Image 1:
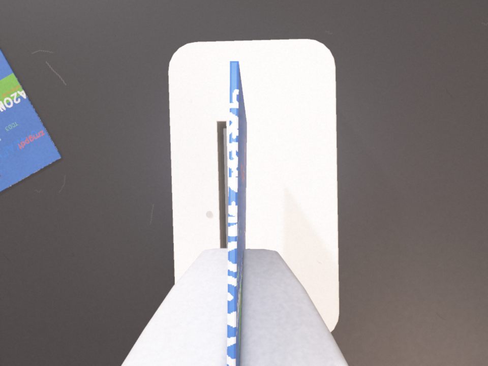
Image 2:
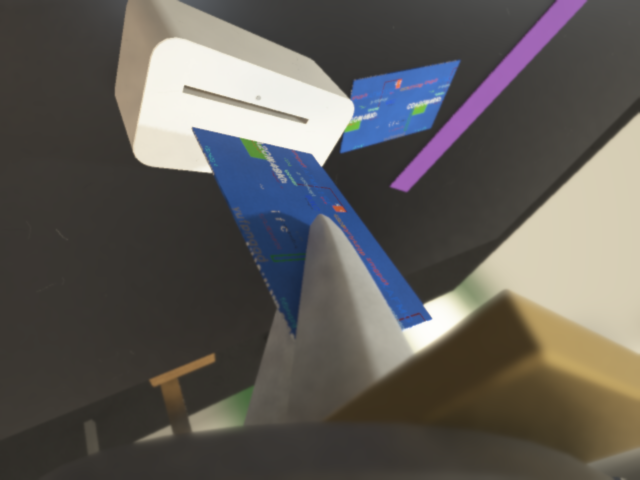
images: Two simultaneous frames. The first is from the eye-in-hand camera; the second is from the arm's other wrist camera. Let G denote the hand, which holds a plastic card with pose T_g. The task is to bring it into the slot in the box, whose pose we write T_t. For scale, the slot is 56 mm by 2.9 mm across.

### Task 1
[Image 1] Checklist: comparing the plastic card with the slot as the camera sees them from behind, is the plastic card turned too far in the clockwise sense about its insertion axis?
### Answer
Yes
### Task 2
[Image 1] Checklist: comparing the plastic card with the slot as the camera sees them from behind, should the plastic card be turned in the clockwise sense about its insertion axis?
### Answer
No
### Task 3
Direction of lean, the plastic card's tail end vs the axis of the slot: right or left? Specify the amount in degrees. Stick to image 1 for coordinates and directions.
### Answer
0°
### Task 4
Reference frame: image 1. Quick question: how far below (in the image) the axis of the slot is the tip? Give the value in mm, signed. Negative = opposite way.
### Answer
0.8
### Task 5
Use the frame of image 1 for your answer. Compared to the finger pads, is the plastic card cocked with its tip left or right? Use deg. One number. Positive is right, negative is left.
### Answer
0
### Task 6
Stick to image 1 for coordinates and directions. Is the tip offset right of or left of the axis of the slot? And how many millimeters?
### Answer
6.4 mm right
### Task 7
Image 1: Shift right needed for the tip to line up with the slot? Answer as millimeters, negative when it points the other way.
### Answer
-6.4
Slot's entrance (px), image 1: x=224, y=213
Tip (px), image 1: x=244, y=222
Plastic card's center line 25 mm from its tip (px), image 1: x=242, y=236
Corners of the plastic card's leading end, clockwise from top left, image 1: x=243, y=128, x=247, y=128, x=244, y=314, x=241, y=314
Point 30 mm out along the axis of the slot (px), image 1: x=217, y=227
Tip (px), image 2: x=260, y=142
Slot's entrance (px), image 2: x=254, y=107
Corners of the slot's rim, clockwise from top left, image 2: x=184, y=85, x=309, y=119, x=306, y=124, x=182, y=92
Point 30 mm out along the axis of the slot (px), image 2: x=285, y=154
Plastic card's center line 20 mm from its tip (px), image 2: x=281, y=176
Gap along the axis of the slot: 14.4 mm
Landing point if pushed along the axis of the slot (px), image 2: x=246, y=121
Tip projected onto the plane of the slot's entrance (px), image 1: x=245, y=216
